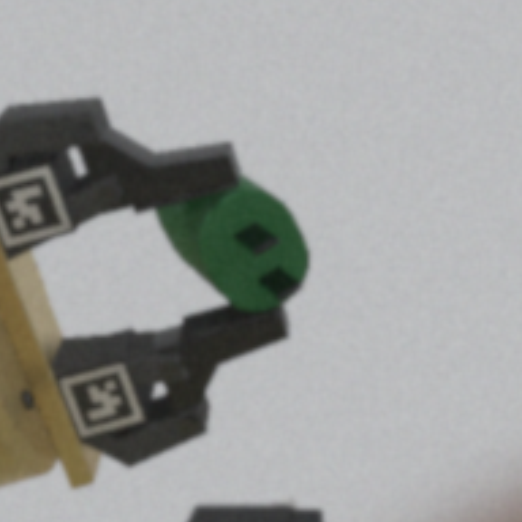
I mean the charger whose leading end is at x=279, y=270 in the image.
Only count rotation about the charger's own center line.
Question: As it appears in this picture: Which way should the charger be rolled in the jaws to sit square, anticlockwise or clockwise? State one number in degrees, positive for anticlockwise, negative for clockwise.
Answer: -11

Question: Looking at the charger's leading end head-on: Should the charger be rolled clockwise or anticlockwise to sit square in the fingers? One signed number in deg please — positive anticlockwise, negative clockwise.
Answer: -11
